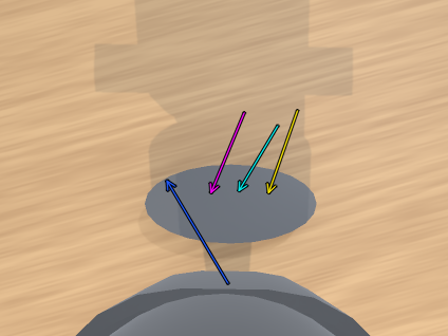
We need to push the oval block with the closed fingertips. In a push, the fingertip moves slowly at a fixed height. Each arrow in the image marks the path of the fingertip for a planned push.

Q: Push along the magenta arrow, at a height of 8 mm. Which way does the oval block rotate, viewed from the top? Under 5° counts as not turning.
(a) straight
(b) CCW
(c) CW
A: b
